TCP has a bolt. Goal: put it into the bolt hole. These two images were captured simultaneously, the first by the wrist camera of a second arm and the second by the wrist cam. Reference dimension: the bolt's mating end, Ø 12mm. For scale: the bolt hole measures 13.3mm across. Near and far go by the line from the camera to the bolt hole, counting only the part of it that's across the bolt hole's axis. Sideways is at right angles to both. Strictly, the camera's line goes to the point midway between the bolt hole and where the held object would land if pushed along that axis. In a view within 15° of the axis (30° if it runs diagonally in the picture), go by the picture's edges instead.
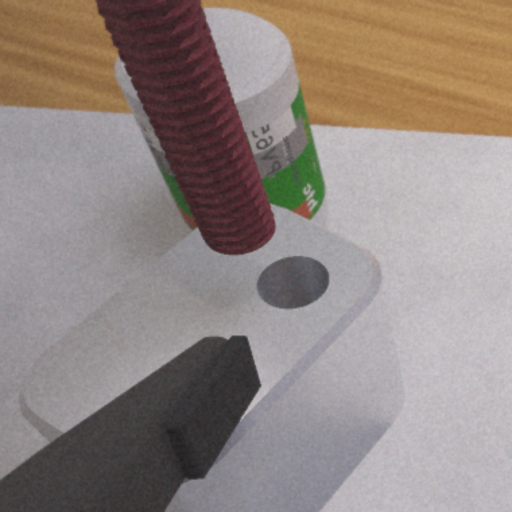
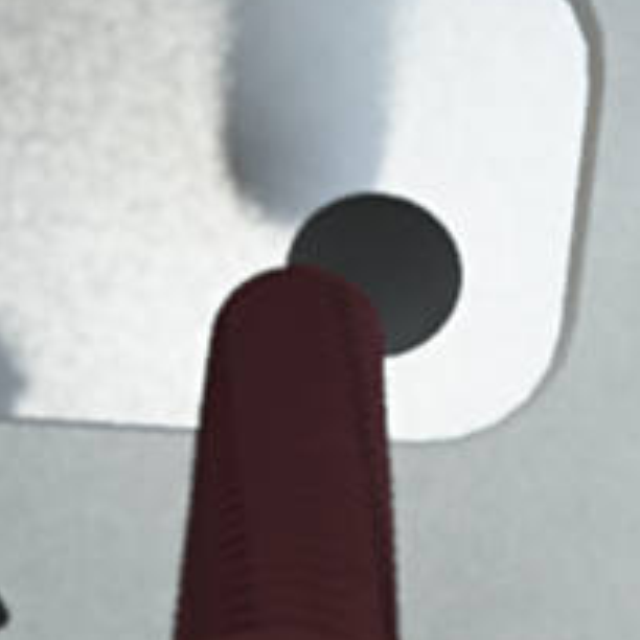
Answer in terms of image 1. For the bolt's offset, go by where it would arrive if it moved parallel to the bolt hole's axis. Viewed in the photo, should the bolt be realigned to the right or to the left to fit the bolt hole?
Right
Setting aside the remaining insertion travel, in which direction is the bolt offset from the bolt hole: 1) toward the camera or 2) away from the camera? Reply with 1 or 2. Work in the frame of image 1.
1
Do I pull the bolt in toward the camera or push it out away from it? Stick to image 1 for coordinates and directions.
Push it out away from the camera, 2.0 mm.
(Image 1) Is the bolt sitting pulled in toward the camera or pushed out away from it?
Pulled in toward the camera, 2.0 mm.
